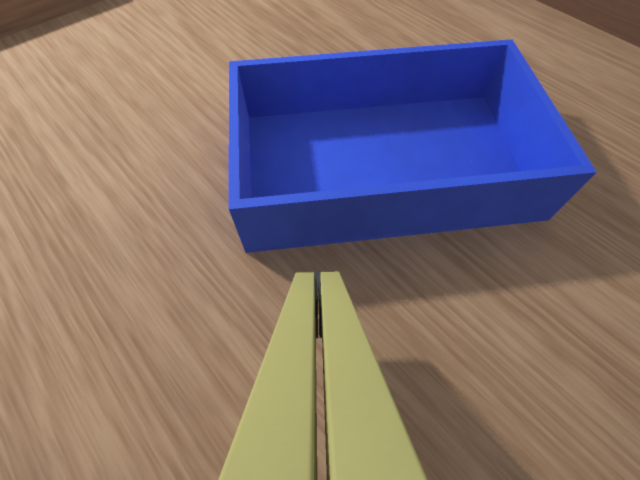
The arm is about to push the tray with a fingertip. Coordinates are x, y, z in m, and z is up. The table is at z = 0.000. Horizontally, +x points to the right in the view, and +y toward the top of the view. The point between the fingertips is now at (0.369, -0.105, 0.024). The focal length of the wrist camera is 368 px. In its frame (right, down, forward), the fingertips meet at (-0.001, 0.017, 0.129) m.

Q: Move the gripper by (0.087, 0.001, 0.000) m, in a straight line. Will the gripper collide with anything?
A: No

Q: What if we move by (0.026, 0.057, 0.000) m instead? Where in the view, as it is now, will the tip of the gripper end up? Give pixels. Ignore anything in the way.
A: (378, 163)

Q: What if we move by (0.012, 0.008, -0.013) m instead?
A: (347, 281)

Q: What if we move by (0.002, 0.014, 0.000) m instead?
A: (324, 252)

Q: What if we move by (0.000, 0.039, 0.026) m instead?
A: (317, 153)
